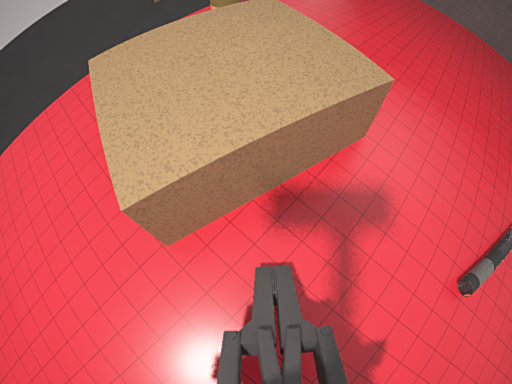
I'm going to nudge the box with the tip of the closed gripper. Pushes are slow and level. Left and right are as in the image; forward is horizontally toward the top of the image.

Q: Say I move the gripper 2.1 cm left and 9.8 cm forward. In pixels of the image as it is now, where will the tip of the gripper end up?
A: [240, 139]

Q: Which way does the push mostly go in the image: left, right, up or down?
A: up

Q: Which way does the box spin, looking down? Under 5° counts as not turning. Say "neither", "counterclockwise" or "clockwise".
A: neither
